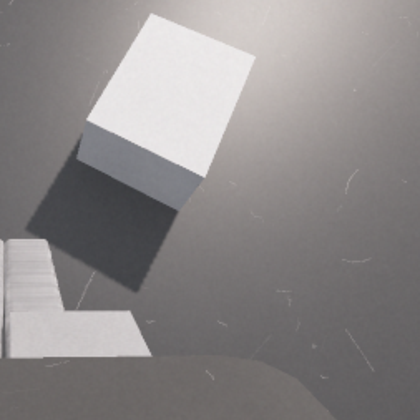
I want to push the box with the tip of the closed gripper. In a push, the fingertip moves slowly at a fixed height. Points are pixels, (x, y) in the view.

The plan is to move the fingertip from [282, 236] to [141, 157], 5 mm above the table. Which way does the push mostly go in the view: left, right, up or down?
left

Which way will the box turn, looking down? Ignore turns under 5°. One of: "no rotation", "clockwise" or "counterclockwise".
clockwise
